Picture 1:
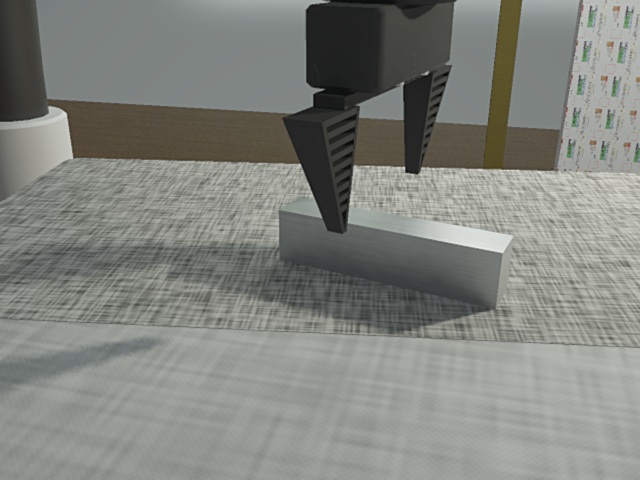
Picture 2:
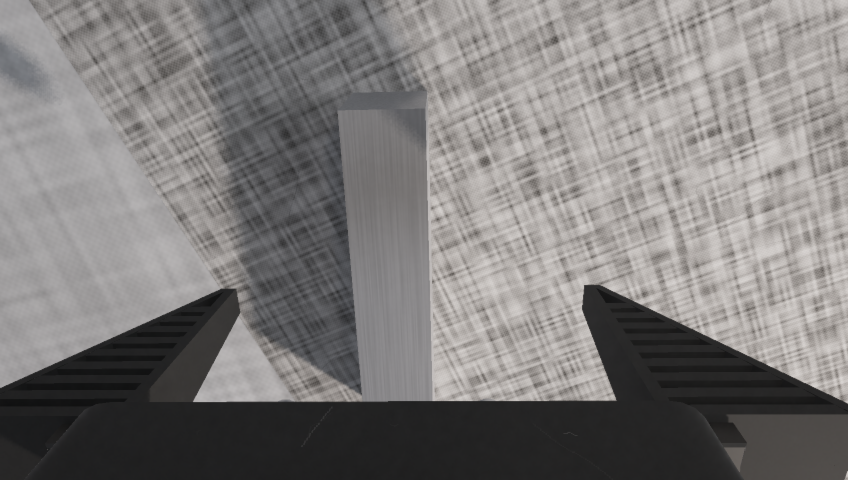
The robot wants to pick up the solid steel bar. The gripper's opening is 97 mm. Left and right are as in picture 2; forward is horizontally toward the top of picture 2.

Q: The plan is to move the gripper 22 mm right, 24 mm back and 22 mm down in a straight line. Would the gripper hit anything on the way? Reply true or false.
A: false
